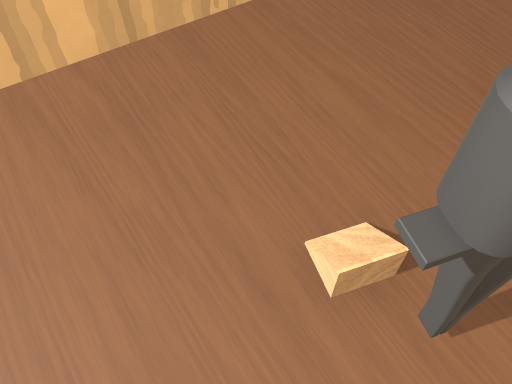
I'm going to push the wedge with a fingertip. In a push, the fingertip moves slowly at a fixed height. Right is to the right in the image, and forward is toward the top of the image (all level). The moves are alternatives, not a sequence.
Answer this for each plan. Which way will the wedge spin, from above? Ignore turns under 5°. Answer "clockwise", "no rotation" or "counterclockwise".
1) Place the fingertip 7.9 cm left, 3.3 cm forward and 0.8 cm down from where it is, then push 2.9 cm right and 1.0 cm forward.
no rotation
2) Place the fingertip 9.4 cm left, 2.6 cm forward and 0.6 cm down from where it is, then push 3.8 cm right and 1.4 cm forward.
no rotation
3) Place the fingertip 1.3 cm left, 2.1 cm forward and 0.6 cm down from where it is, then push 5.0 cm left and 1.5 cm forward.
clockwise
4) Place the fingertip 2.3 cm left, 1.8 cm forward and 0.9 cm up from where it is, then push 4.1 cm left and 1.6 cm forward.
clockwise
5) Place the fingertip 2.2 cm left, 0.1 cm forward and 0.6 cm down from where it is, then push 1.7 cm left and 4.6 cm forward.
no rotation
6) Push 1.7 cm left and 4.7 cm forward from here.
counterclockwise
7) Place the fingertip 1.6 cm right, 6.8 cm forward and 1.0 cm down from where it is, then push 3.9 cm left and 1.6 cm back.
no rotation
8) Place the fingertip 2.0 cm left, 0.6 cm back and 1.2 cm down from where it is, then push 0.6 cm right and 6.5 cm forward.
counterclockwise
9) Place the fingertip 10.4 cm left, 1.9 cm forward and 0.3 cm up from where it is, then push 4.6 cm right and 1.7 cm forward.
no rotation
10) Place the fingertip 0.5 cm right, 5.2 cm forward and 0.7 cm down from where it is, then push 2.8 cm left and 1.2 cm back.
clockwise
